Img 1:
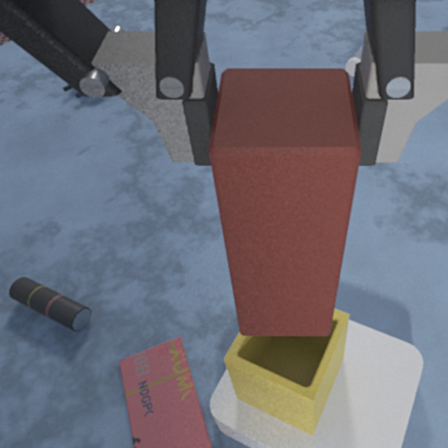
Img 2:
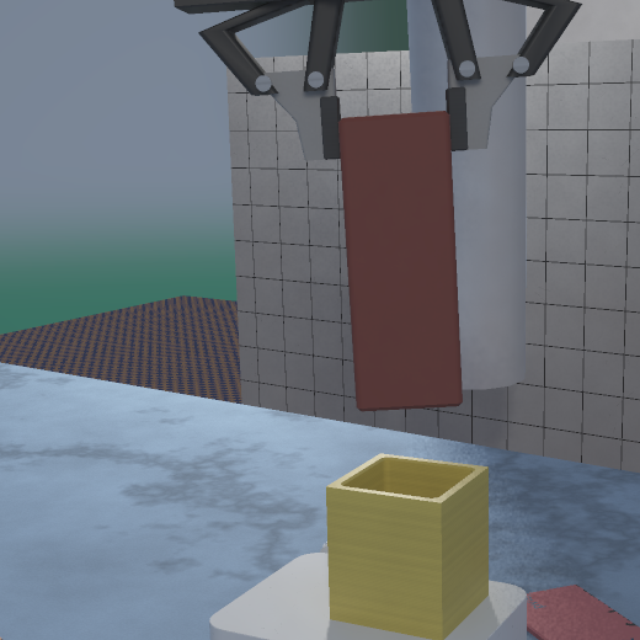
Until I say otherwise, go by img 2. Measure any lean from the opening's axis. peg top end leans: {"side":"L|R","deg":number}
{"side":"L","deg":2}
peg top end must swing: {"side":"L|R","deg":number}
{"side":"R","deg":2}
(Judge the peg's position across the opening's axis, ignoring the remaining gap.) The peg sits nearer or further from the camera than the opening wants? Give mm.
Nearer, 2 mm.
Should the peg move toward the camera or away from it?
away
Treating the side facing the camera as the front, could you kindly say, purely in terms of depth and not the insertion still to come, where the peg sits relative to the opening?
In front of it
